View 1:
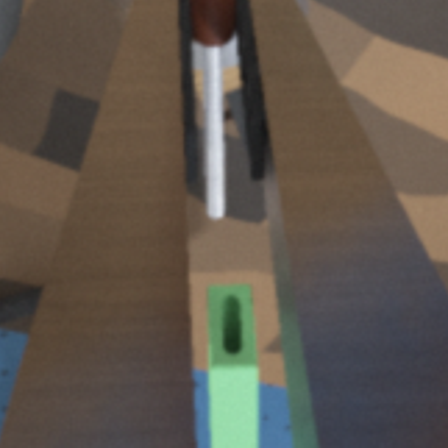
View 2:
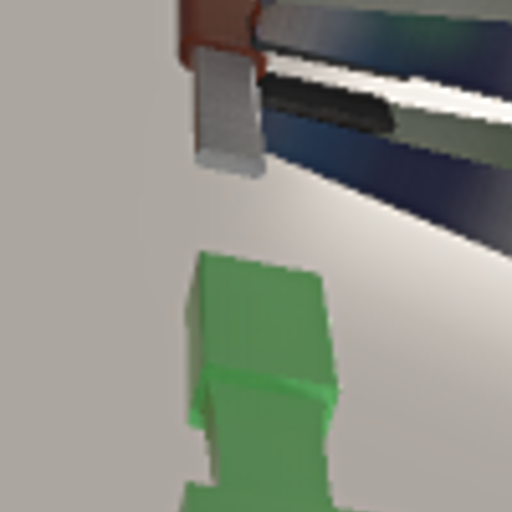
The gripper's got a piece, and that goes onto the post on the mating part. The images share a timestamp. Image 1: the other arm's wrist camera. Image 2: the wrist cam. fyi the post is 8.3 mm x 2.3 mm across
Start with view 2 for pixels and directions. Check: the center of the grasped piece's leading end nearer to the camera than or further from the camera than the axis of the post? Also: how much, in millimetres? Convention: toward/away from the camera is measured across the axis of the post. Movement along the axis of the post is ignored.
3 mm further
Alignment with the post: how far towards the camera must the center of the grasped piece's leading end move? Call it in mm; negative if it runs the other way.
3
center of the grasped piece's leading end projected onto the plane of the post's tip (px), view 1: (230, 204)
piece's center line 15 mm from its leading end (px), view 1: (231, 388)
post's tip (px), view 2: (230, 163)
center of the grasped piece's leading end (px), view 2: (253, 290)
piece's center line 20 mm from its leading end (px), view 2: (262, 393)
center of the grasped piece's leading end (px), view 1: (231, 324)
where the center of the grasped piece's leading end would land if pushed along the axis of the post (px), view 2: (244, 184)
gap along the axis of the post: 25 mm
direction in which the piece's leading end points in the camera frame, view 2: [-0.05, -0.40, 0.91]
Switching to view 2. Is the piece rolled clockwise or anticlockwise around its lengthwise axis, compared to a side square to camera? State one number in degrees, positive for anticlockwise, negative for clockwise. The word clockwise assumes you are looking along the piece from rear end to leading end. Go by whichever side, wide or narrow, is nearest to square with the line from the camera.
-17.8
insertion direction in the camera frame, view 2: [-0.05, -0.40, 0.91]
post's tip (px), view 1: (214, 191)
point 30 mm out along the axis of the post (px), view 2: (239, 290)
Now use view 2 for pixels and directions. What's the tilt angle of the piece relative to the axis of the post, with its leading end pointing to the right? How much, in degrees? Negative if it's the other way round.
0.0
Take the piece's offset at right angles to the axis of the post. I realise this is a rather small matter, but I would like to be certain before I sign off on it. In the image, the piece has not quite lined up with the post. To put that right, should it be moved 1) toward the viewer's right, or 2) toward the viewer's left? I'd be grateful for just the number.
2
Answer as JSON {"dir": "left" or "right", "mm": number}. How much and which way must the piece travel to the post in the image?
{"dir": "left", "mm": 1}
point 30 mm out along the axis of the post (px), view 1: (216, 331)
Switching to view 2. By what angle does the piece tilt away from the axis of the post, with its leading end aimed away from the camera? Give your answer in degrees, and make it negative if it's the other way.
0.0
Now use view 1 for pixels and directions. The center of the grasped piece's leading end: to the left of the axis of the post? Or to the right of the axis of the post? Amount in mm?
2 mm right
